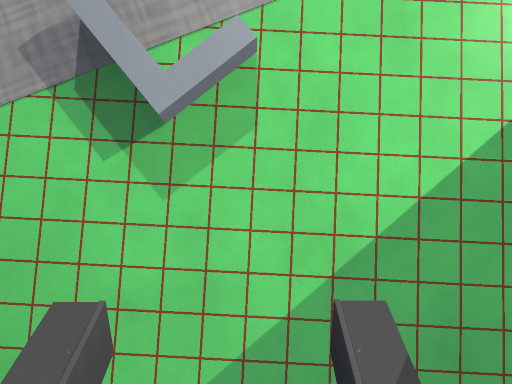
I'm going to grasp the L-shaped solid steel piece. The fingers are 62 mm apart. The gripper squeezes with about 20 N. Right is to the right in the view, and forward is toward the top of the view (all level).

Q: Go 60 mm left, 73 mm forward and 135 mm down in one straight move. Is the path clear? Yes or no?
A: No
